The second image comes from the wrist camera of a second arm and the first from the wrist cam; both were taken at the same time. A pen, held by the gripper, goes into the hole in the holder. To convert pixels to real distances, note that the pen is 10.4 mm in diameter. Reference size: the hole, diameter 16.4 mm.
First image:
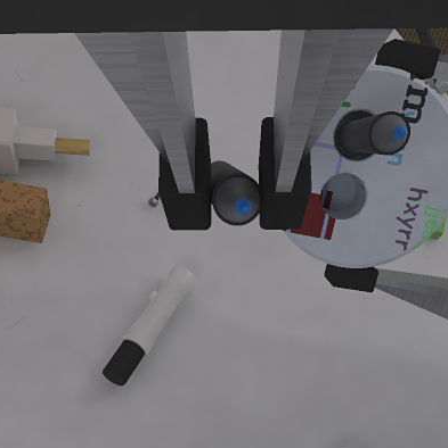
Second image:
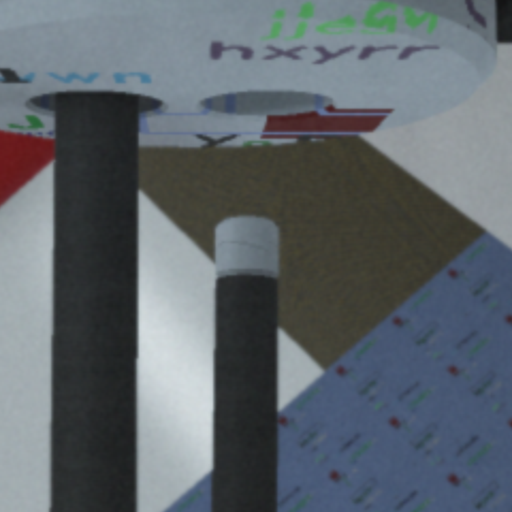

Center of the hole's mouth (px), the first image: (343, 196)
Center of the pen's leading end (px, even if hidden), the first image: (218, 175)
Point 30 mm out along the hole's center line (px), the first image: (355, 205)
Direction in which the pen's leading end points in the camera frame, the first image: [-0.07, -0.35, 0.94]
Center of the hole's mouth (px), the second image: (266, 106)
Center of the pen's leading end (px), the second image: (247, 222)
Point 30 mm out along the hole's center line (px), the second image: (267, 352)
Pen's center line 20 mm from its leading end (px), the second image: (246, 342)
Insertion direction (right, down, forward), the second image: [0.00, -1.00, 0.09]
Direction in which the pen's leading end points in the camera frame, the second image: [0.02, -0.97, 0.23]
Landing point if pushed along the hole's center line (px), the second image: (247, 164)
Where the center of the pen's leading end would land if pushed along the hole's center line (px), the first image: (221, 174)
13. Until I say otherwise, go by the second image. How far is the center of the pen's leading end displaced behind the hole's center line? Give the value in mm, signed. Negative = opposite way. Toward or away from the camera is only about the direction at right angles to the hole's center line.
44.7
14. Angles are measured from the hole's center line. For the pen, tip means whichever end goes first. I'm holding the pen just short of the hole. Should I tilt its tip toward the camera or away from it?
Toward the camera.
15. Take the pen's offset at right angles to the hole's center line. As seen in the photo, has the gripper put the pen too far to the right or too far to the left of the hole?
It has put it too far to the left.
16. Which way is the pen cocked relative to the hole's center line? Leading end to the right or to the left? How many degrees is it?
1 degree right
